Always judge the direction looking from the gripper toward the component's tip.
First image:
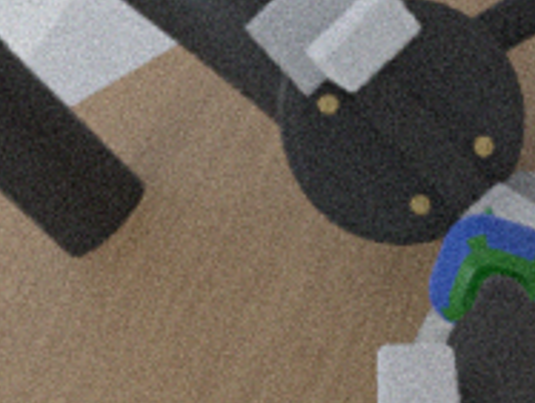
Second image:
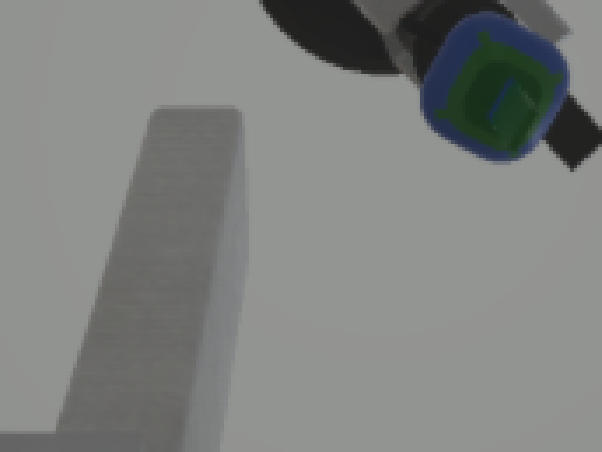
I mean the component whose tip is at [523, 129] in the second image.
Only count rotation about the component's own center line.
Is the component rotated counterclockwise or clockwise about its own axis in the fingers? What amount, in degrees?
clockwise, 19 degrees
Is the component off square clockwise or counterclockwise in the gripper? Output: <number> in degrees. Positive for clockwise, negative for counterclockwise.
19
